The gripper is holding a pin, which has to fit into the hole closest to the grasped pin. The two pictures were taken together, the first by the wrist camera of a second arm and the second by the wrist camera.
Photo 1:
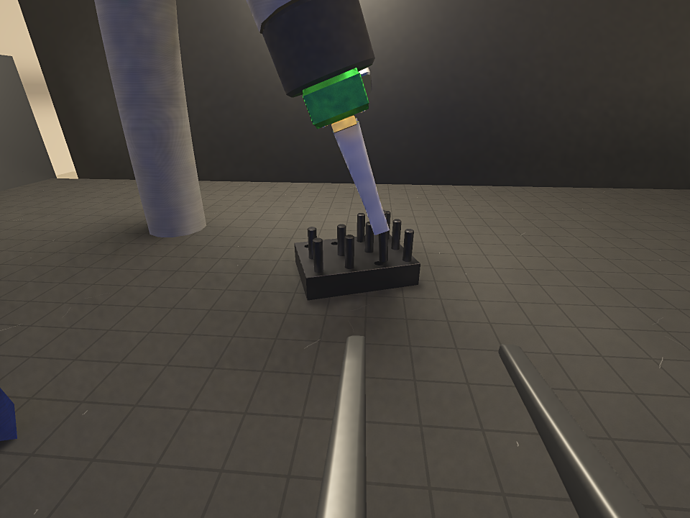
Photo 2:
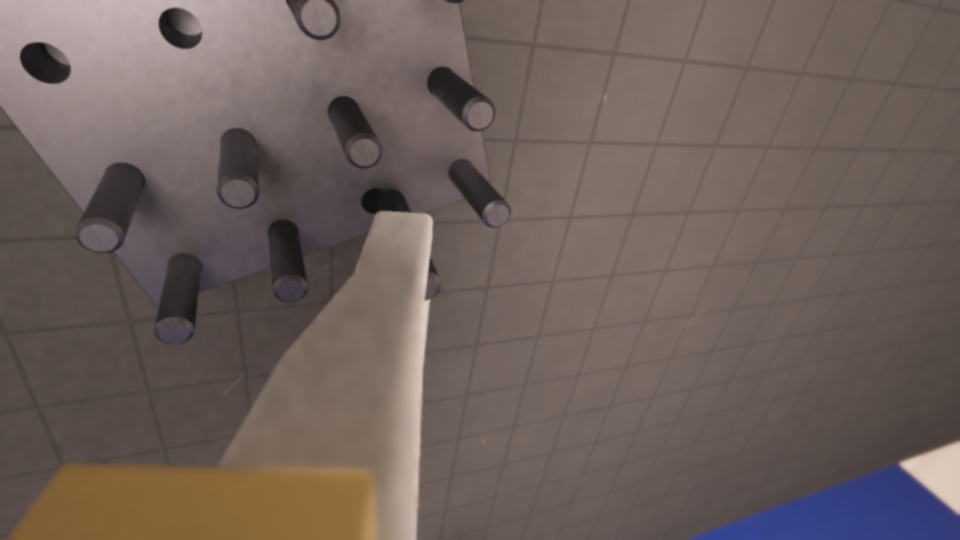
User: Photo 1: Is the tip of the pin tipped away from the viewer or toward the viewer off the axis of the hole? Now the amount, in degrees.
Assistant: 1° toward
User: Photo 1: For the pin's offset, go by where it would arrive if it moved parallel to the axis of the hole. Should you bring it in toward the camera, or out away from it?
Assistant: In toward the camera
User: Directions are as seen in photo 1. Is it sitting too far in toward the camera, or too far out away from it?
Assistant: Too far out away from it
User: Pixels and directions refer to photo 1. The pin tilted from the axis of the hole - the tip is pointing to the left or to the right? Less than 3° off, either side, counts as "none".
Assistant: right
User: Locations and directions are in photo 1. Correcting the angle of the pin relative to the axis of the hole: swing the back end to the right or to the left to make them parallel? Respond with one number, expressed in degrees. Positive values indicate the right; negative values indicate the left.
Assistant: 4
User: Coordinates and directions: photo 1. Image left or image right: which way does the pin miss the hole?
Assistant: Image right
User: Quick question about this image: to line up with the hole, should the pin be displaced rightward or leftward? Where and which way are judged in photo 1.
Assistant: It should be displaced leftward.
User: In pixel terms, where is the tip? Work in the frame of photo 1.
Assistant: (383, 261)
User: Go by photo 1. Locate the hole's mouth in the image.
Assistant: (378, 263)
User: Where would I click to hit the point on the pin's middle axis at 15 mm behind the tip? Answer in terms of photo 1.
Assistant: (383, 246)
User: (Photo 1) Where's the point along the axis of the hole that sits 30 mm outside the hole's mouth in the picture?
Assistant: (380, 233)
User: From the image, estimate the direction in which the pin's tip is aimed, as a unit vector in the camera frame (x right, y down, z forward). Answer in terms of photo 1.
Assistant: [0.07, 0.91, 0.42]
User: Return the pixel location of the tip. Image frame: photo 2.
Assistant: (391, 200)
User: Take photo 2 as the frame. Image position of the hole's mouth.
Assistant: (375, 201)
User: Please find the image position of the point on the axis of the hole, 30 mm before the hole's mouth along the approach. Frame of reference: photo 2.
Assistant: (398, 251)
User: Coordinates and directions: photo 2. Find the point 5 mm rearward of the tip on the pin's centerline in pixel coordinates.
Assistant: (393, 207)
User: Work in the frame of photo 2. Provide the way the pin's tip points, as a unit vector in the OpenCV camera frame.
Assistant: [-0.30, -0.53, 0.79]
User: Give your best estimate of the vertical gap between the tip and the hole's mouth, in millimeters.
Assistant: 2
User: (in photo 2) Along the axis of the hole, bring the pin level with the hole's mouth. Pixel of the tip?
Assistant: (389, 197)
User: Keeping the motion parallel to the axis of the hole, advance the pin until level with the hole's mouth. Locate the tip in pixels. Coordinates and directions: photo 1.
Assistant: (383, 262)
